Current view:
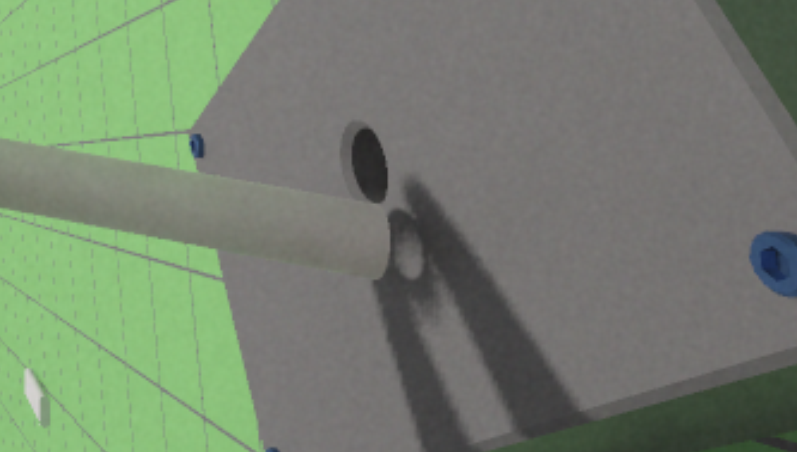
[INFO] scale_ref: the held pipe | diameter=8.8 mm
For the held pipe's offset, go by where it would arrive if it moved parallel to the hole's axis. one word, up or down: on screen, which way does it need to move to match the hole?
up

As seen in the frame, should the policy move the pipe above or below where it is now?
Above

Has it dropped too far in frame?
Yes

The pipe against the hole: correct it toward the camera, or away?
away

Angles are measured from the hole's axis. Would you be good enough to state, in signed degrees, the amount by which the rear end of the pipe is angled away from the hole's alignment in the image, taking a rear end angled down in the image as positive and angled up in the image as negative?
-10.6°

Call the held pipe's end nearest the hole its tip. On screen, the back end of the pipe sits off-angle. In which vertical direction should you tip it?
Down

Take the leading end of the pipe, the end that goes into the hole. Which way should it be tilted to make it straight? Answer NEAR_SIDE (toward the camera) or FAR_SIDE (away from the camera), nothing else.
FAR_SIDE
